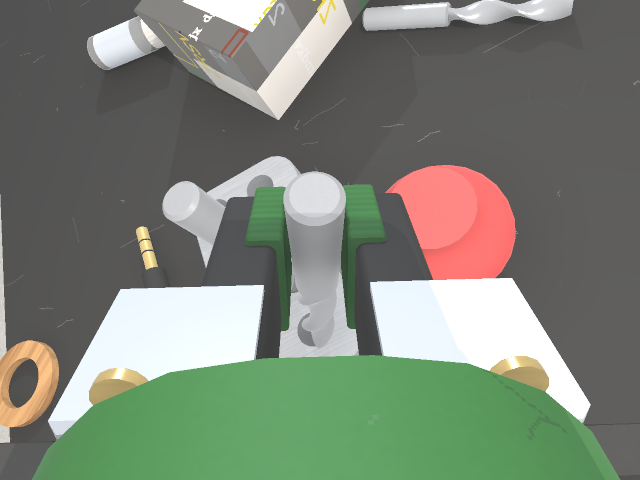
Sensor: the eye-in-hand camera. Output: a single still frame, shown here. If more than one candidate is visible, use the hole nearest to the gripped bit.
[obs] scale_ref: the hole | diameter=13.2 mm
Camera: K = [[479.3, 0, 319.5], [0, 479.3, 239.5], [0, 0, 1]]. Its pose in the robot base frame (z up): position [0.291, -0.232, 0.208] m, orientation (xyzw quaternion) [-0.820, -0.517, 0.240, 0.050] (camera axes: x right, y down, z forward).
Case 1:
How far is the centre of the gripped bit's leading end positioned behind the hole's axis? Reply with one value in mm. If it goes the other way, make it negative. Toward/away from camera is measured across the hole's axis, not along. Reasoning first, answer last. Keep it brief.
Leading end at (318, 333), hole at (313, 329)
Gap along the axis ≈ 1.0 mm
Pushed straight in, it lands at (319, 333)
Its miss has a component of 7.3 px toward the viewer
Scale that way ≈ 2.44 px/mm
Offset = 7.3 / 2.44 = 3.0 mm
So: -3.0
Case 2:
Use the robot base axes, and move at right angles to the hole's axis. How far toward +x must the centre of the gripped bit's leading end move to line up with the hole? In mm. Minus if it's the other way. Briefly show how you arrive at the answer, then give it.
Move toward the bottom of the picture ≈ -0.6 mm, along [0.67, -0.75, 0.00]
Move away from the viewer ≈ 3.0 mm, along [-0.75, -0.67, 0.00]
x: -0.6 × 0.67 + 3.0 × -0.75 = -2.7 mm
So: -2.7
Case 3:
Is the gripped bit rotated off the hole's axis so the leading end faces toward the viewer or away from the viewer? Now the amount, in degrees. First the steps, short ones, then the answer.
Leading end at (318, 333)
50 mm back along its center line: (317, 289)
If it were straight, that would be at (257, 305)
The difference has a component of 42.3 px toward the viewer
At about 3.14 px/mm, that's 42.3 / 3.14 = 13.5 mm
Its tail end leans asin(13.5 / 50) = 16° that way, so its leading end points away from the viewer
So: 16° away
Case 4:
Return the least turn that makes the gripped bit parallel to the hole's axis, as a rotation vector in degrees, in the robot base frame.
[20, -3, 0]
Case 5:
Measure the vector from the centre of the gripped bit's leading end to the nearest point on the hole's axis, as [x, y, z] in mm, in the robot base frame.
[-2.6, -1.6, 0.0]
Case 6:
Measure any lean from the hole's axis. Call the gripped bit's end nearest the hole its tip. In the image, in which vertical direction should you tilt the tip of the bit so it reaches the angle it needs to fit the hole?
Up
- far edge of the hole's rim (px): (299, 322)
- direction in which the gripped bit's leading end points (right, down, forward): [0.00, 0.42, 0.91]
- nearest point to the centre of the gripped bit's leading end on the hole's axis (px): (312, 328)
